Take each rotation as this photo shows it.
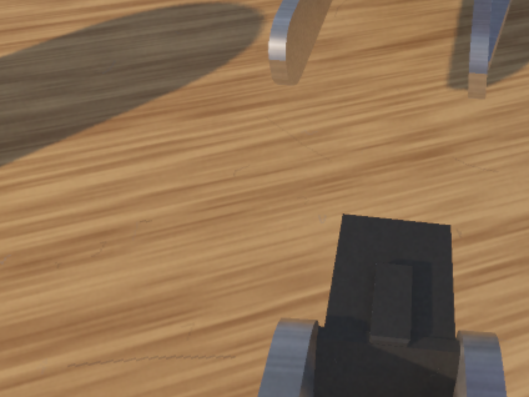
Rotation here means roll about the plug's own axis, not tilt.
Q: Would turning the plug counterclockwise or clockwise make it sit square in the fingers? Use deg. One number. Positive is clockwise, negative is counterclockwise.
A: -3
